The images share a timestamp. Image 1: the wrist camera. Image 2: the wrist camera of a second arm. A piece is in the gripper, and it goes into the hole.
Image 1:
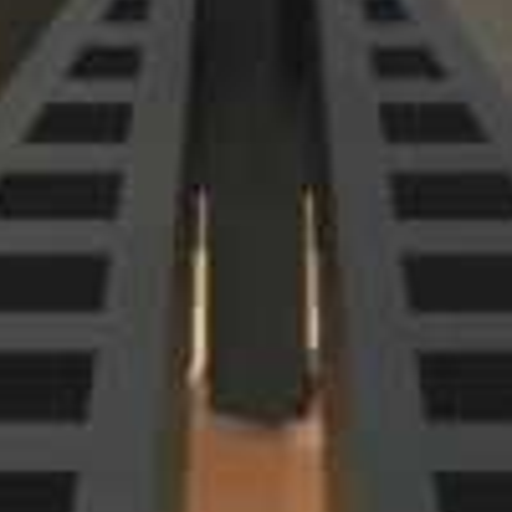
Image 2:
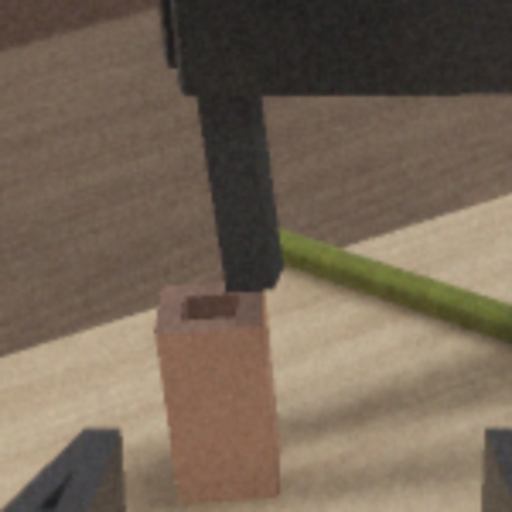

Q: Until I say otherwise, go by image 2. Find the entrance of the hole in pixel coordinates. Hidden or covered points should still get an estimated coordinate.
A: (210, 306)
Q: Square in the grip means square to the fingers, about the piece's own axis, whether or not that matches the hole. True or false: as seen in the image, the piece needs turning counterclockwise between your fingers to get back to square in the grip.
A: True
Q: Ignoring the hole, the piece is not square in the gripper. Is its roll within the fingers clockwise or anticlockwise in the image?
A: Clockwise
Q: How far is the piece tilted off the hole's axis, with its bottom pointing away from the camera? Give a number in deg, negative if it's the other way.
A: 1
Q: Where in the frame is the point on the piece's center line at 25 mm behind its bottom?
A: (232, 119)
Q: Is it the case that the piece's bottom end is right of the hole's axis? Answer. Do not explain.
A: yes
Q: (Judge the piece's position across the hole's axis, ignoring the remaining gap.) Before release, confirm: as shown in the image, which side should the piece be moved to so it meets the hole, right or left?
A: Left
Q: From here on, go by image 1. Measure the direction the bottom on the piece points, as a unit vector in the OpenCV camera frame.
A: [0.01, 0.95, 0.32]
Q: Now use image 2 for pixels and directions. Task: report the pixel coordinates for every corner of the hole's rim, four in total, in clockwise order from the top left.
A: (186, 296), (237, 292), (235, 316), (182, 320)
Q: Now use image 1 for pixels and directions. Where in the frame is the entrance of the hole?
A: (275, 389)
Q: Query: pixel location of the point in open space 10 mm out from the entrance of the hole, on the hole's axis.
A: (275, 301)
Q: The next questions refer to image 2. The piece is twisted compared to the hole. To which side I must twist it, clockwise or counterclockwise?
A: Counterclockwise
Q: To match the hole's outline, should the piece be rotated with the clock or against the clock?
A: against
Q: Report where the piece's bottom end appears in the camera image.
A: (255, 279)
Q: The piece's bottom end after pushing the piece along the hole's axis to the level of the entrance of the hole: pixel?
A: (257, 302)
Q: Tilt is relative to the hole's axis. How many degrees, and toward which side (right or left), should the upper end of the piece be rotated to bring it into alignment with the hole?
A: 2° to the right
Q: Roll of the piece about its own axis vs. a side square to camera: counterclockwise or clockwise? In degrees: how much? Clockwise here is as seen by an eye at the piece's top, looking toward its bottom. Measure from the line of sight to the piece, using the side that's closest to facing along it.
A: Can't tell exactly from this view: probably between 20 degrees clockwise and 13 degrees counterclockwise. A closer look or another angle would help.
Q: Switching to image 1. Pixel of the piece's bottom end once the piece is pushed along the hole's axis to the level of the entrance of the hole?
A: (258, 433)
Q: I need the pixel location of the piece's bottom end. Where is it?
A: (258, 400)
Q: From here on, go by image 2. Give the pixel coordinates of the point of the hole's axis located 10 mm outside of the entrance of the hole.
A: (202, 244)
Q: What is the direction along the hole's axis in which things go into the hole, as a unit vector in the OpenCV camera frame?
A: [0.08, 0.84, 0.53]
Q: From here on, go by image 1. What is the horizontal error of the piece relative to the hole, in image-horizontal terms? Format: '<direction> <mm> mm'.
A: left 1.6 mm
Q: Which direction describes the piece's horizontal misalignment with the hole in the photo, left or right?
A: Left
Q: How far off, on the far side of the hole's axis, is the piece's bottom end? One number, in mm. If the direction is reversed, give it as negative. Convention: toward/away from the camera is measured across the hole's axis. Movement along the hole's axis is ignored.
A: -7.0
